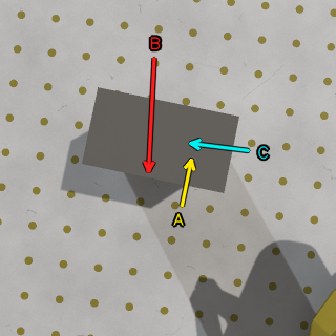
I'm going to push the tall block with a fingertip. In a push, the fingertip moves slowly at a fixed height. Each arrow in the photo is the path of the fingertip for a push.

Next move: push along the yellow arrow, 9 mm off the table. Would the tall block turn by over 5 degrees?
Yes.
